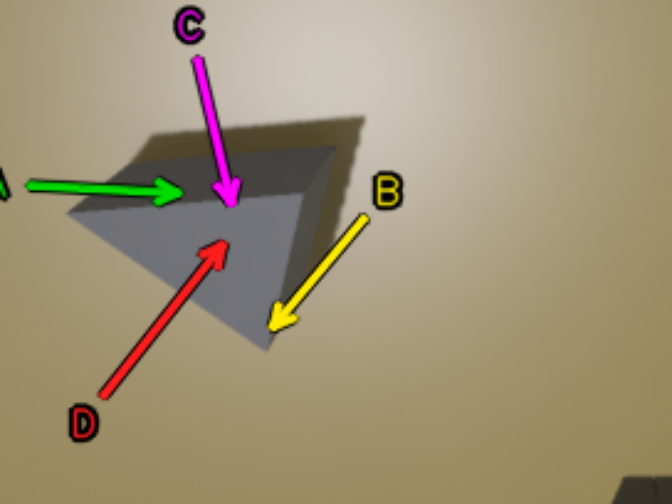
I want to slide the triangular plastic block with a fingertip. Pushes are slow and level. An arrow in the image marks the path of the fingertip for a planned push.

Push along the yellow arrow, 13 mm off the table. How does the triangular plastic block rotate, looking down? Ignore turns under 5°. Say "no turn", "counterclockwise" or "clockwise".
clockwise
